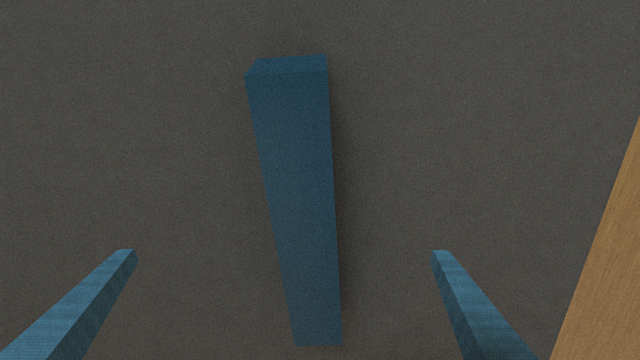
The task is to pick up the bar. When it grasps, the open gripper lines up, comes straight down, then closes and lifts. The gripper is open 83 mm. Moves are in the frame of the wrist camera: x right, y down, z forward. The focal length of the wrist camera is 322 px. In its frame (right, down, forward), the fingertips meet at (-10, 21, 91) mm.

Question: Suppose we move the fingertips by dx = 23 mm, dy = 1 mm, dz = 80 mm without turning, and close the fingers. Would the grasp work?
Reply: Yes
